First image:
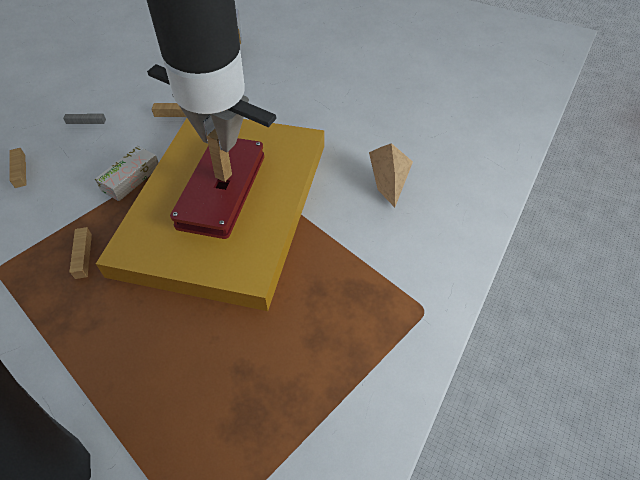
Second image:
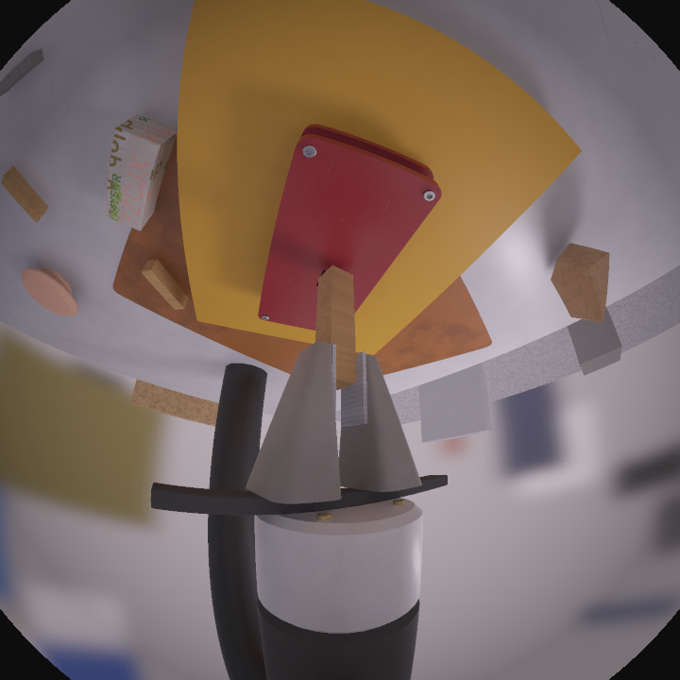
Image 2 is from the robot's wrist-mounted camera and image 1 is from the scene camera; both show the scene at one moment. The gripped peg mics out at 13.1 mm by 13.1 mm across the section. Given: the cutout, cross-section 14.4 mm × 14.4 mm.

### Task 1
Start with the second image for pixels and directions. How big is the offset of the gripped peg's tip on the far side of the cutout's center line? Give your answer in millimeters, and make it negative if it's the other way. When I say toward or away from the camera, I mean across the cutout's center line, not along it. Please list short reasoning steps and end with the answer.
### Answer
The second image: tip at (335, 275), cutout at (331, 281)
The first image: tip at (223, 176), cutout at (221, 184)
Let g be the gap along the axis, d the offset away from the second image's camera, and s the offset to the right in the second image
s ≈ 2.0 mm
In the second image it looks -3.0 mm out along the axis: 0.76 g + 0.65 d - 0.01 s = -3.0
In the first image it looks 7.8 mm out along the axis: 0.72 g - 0.68 d - 0.16 s = 7.8
Solving: g = 3.3 mm, d = -8.4 mm
=> -8.4

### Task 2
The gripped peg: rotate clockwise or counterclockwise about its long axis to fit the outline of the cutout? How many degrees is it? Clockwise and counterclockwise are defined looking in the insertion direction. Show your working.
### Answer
Across its tip, its midline runs from (326, 271) to (344, 279)
Matched to the cutout, that would run from (324, 273) to (346, 278)
So it's rolled about 16° clockwise
=> Counterclockwise, 16°
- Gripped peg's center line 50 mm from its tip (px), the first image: (217, 141)
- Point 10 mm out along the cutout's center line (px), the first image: (220, 177)
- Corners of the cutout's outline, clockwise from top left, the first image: (218, 178), (230, 180), (225, 189), (213, 187)
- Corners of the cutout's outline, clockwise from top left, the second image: (323, 269), (348, 276), (339, 291), (316, 285)
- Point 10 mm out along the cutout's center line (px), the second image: (330, 295)
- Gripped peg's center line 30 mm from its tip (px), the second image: (335, 324)
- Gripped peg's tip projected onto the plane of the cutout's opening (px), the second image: (335, 271)
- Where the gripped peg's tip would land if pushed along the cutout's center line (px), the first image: (224, 178)
